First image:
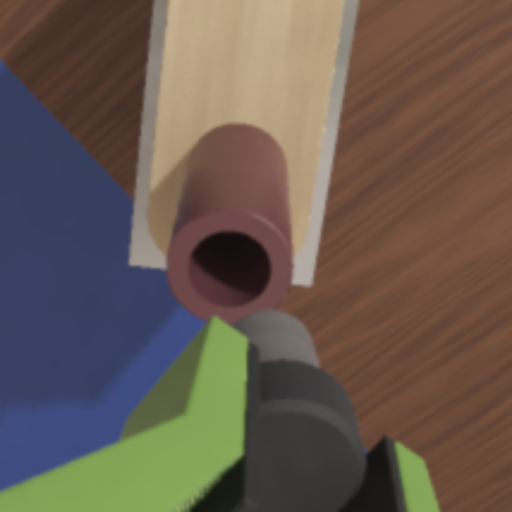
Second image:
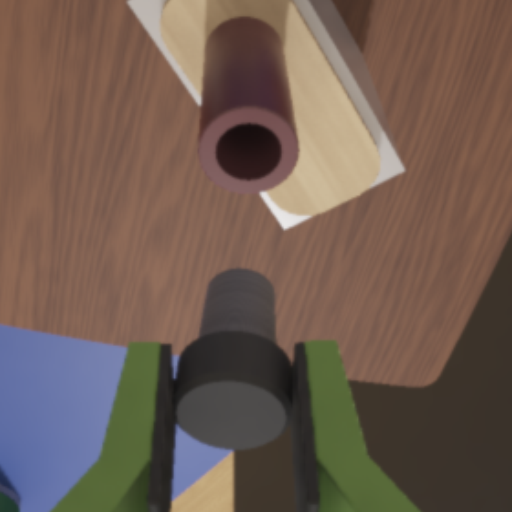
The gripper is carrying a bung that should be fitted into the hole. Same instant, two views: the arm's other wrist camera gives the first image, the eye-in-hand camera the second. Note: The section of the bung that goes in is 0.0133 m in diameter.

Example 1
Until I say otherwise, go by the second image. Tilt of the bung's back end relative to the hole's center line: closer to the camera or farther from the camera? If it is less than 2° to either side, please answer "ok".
ok
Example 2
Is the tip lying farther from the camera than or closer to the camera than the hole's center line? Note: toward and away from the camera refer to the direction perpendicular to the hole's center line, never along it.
Farther
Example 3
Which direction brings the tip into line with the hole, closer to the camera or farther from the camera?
Closer
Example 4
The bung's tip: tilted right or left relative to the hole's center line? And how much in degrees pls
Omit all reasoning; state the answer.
Right, 3.6°
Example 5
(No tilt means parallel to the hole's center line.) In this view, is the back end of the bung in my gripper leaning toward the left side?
Yes
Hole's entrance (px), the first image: [229, 269]
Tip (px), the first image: [267, 350]
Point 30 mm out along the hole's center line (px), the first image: [223, 354]
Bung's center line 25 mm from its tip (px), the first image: [281, 457]
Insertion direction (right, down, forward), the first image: [0.00, -0.51, 0.86]
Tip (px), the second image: [240, 294]
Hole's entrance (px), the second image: [248, 152]
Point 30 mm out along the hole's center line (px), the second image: [252, 236]
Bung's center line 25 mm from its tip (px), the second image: [232, 400]
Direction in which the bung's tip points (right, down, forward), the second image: [0.07, -0.54, 0.84]
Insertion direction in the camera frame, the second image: [0.01, -0.52, 0.86]
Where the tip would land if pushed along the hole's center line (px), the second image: [238, 182]
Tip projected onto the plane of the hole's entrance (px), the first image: [267, 244]
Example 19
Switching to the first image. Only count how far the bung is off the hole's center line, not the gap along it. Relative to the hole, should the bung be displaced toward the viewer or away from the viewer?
Away from the viewer
